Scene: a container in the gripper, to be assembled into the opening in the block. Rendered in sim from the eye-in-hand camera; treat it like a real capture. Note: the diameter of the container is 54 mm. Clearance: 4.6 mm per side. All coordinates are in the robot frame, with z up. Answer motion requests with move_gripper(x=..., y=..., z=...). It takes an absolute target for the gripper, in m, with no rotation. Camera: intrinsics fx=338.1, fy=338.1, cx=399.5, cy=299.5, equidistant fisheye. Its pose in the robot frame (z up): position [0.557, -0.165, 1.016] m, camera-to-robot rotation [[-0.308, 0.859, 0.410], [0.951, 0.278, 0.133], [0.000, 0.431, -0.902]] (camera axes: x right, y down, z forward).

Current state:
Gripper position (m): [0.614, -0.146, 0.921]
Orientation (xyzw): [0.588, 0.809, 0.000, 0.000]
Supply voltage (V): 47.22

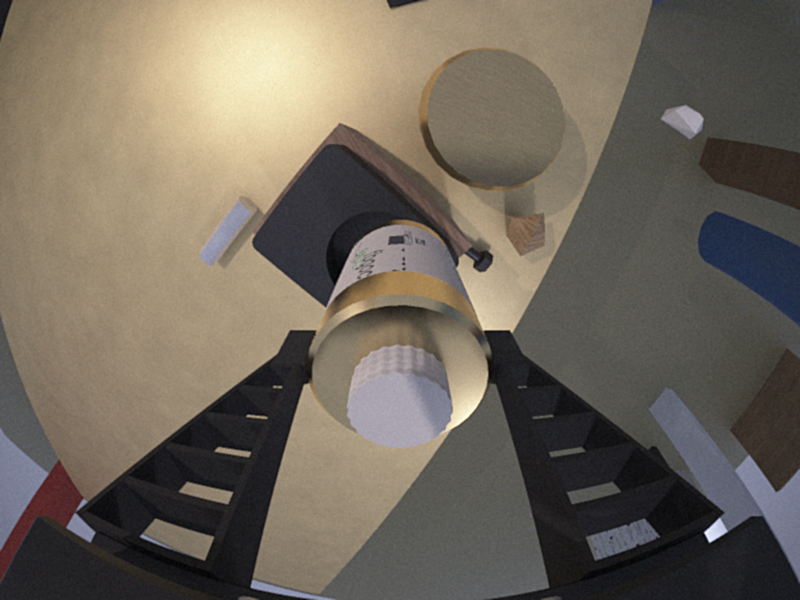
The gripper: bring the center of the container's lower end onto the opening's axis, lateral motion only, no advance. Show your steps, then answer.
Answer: Now at [0.614, -0.146, 0.921]
Move by [0.011, -0.012, 0.000]
x: 0.614 + 0.011 = 0.625
y: -0.146 - 0.012 = -0.158
z: 0.921 + 0.000 = 0.921
Answer: move_gripper(x=0.625, y=-0.158, z=0.921)
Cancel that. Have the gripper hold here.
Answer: move_gripper(x=0.614, y=-0.146, z=0.921)
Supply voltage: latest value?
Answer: 47.22 V
